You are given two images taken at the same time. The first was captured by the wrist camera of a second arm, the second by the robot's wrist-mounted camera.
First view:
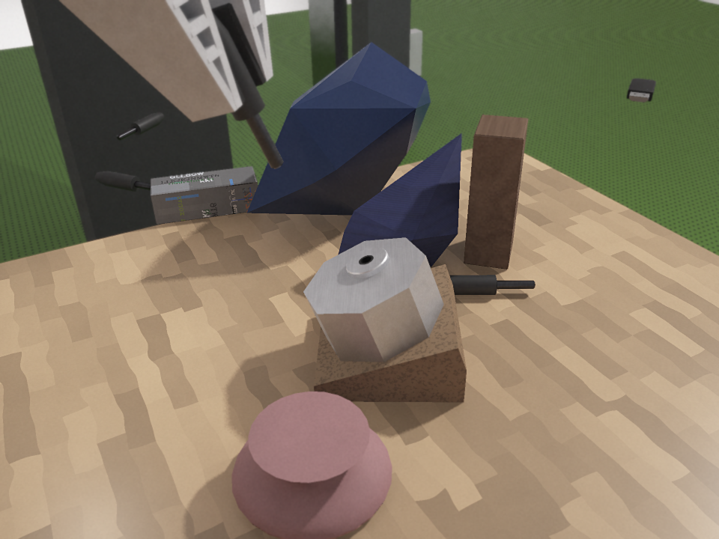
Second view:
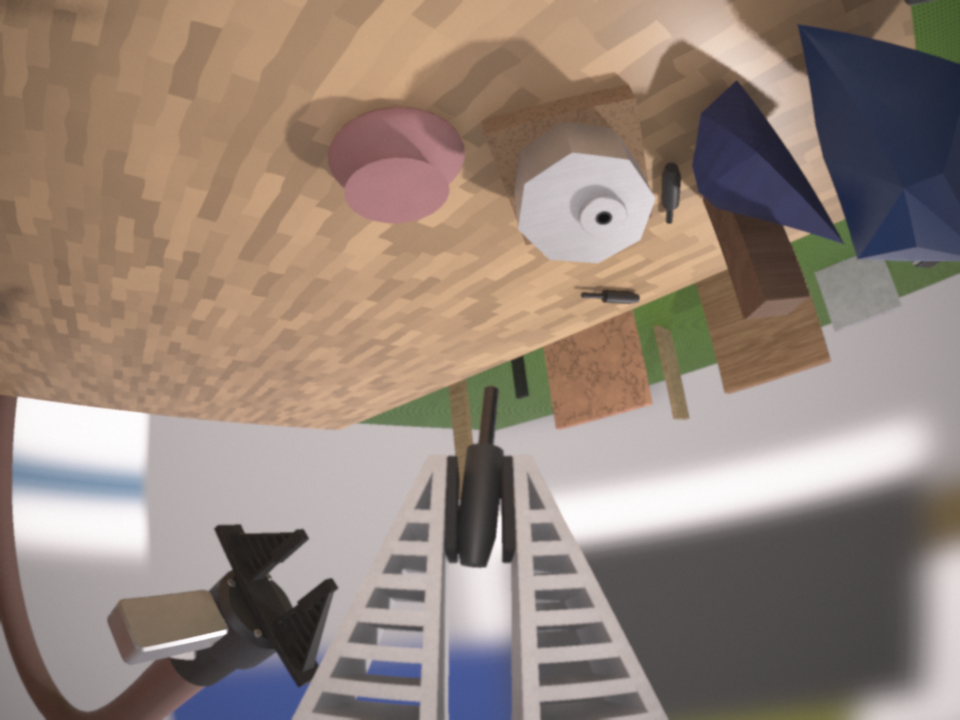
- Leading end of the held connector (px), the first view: (278, 165)
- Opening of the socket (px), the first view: (366, 259)
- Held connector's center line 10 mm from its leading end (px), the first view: (262, 136)
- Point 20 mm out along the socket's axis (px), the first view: (347, 216)
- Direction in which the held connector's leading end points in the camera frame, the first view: [0.36, 0.73, 0.58]
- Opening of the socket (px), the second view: (603, 218)
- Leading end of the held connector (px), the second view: (491, 388)
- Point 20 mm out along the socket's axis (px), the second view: (615, 256)
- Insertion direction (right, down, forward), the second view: [0.00, -0.81, 0.59]
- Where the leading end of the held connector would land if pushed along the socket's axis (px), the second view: (488, 237)
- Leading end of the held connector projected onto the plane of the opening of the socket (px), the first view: (353, 327)
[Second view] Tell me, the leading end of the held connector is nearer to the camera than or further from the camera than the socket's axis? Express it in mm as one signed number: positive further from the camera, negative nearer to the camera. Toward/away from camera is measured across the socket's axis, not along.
+0.6
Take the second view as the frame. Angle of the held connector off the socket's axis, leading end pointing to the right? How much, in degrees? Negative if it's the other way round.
+6
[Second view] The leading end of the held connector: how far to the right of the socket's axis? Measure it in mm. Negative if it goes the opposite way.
-40.5
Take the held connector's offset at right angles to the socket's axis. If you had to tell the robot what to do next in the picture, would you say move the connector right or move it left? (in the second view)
I'd say move it right.
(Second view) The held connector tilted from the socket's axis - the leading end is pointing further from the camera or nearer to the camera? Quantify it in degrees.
0°
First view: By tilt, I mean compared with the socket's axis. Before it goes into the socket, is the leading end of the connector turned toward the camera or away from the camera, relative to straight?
away
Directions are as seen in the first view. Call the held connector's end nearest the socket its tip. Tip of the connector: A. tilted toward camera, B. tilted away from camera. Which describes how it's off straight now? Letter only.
B
